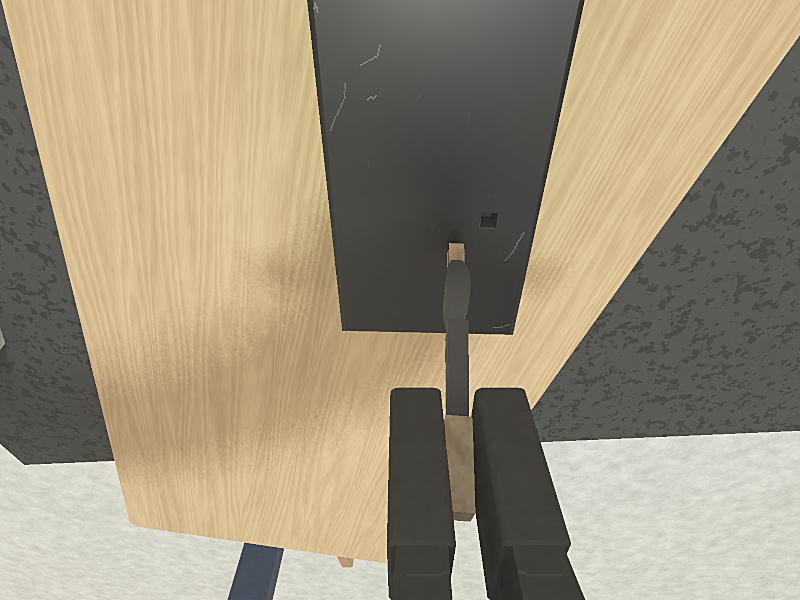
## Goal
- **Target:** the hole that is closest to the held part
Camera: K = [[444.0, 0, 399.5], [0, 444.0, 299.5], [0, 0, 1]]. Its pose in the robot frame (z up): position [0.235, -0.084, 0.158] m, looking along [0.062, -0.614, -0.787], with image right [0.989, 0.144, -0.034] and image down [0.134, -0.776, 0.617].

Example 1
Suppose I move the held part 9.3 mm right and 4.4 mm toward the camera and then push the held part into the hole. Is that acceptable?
Not yet. Swing the held part's tail end 6° right and 14° toward the camera, pivoting on its leading end. Then make that move, and guide it straight in.
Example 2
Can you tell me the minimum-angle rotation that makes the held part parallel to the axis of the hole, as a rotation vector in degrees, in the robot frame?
[-15, 0, 0]
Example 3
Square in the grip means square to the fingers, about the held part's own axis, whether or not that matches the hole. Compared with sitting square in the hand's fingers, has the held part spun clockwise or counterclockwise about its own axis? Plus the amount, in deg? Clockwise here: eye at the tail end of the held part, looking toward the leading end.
0°
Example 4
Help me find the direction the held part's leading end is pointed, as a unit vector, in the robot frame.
[0.00, 0.26, -0.97]
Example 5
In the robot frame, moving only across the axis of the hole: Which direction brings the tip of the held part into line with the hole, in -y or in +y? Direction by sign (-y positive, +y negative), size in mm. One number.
-7.7
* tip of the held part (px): (455, 248)
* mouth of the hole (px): (489, 220)
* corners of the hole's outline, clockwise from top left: (481, 213), (498, 213), (496, 228), (479, 227)
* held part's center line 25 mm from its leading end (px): (456, 331)
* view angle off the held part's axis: 46°
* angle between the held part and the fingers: 17°
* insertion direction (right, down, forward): [0.03, -0.62, 0.79]
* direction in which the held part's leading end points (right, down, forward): [0.07, -0.80, 0.60]
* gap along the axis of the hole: 2.5 mm
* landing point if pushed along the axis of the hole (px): (455, 243)
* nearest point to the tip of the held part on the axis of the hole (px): (490, 225)
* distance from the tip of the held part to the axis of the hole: 10.3 mm
